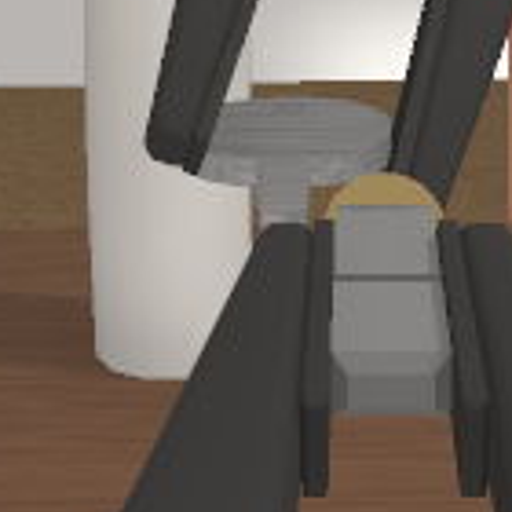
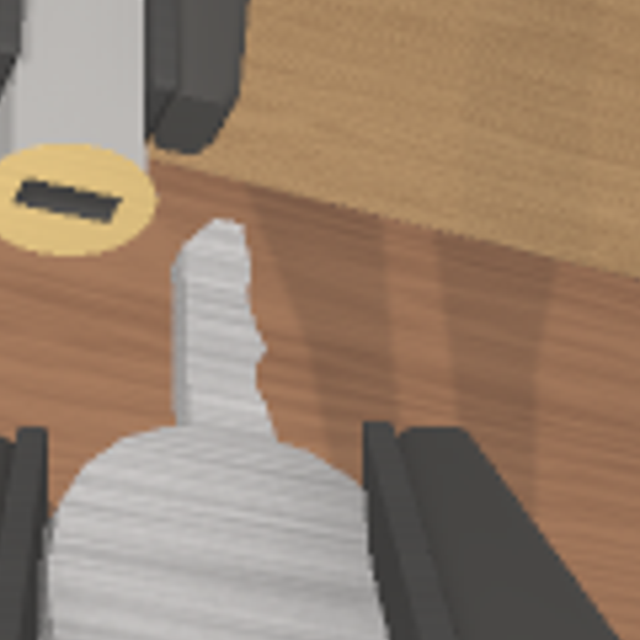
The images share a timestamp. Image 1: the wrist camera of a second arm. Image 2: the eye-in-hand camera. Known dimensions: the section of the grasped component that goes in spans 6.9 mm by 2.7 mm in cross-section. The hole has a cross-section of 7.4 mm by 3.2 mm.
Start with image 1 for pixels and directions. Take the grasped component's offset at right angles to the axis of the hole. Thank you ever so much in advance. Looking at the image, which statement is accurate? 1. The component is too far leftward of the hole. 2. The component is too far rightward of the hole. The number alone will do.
1
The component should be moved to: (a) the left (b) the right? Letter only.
b
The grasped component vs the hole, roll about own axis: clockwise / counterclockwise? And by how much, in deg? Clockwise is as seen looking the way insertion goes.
0.3° clockwise
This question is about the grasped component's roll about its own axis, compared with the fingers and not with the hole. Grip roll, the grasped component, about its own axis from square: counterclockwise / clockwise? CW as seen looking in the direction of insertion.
clockwise
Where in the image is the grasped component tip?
(272, 228)
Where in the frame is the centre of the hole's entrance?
(384, 230)
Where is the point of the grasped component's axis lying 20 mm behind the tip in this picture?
(281, 169)
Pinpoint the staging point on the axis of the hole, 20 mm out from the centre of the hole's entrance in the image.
(381, 171)
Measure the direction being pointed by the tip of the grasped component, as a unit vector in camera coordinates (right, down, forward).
[0.00, 0.23, -0.97]
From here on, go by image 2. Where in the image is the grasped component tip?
(221, 232)
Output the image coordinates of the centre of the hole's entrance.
(67, 200)
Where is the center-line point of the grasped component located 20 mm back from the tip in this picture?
(230, 464)
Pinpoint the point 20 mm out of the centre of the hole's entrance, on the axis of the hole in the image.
(63, 434)
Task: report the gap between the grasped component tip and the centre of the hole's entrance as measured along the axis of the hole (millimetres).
0.1
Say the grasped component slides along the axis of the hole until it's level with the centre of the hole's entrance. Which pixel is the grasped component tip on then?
(221, 230)
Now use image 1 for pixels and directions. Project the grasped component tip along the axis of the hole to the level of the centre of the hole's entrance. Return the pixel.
(272, 228)
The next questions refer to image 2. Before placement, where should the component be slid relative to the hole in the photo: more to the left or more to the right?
It should be slid more to the left.
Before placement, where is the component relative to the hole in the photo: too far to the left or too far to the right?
It's too far to the right.
